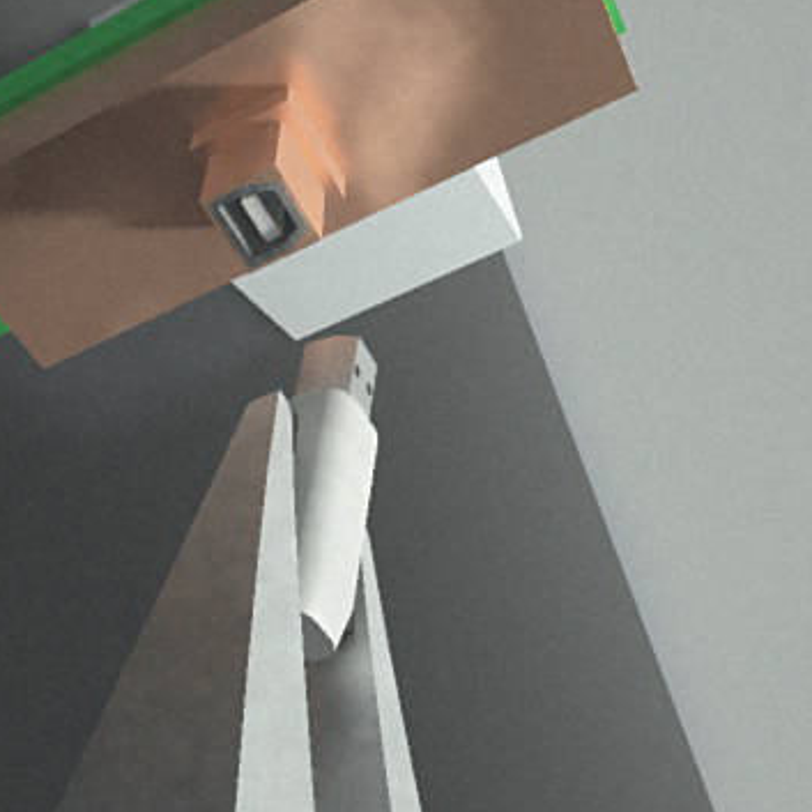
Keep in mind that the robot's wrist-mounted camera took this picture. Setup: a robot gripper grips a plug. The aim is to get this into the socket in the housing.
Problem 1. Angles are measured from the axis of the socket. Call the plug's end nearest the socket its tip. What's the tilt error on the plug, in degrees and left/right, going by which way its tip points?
5° right
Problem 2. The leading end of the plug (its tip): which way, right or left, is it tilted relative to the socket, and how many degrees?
Right, 5°
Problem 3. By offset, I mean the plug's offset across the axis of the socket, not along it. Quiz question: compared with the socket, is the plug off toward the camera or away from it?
Away from it
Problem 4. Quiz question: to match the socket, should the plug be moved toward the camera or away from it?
Toward it
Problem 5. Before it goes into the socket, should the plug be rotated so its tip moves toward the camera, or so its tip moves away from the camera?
It should be rotated so its tip moves away from the camera.
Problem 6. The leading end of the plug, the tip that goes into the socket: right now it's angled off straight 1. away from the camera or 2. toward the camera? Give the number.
2
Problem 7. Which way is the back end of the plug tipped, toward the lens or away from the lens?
Away from the lens
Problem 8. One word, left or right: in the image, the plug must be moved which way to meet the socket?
left
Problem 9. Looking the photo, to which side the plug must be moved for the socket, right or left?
Left
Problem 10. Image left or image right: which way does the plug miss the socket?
Image right
